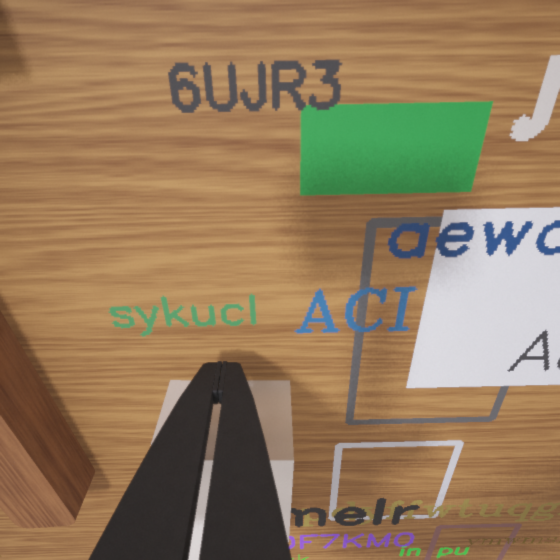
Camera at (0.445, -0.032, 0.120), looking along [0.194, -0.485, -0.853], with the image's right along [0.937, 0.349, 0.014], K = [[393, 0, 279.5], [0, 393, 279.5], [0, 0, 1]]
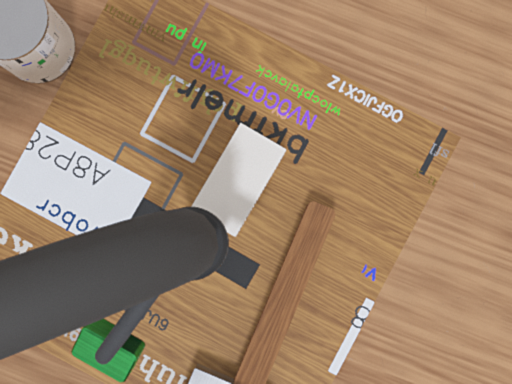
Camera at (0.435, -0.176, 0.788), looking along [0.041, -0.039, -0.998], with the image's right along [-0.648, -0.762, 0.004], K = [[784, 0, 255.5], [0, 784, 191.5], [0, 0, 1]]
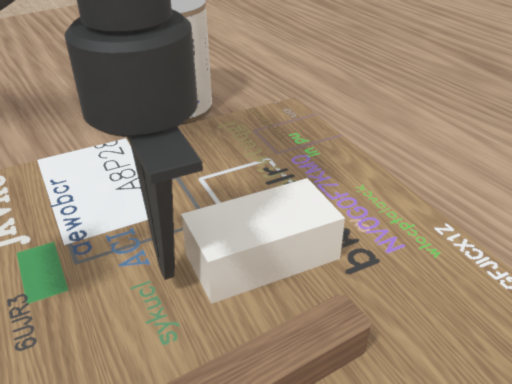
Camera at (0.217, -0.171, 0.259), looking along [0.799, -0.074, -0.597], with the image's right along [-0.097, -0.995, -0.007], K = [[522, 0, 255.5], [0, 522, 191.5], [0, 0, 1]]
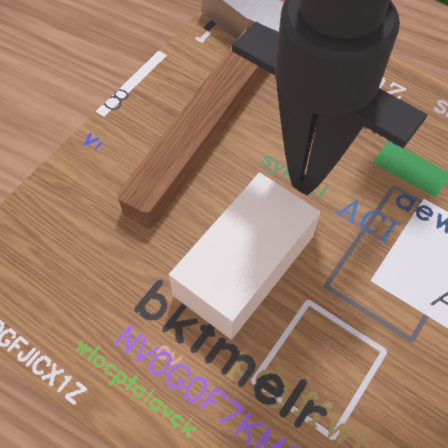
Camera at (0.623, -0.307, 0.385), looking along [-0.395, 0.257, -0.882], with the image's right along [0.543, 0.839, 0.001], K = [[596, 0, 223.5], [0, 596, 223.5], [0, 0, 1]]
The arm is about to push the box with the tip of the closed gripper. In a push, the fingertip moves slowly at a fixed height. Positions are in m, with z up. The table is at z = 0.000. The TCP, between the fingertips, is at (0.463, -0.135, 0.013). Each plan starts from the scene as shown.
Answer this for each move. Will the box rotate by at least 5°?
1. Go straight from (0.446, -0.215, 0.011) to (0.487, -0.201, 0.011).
No.
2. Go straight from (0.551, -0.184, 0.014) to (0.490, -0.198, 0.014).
No.
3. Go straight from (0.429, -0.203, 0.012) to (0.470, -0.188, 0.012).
Yes.
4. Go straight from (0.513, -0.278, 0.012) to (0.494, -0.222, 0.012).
No.
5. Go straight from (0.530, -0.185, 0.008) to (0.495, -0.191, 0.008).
Yes.
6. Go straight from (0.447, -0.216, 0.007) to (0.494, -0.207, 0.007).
Yes.
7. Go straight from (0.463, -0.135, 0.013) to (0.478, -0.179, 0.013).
No.
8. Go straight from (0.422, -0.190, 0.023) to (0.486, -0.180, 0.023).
Yes.
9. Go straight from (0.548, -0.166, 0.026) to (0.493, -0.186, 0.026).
Yes.
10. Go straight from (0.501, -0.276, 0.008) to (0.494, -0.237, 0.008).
No.
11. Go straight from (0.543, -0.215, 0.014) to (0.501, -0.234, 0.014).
Yes.
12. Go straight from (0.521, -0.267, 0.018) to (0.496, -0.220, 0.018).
No.
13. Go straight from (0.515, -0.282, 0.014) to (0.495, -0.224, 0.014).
No.
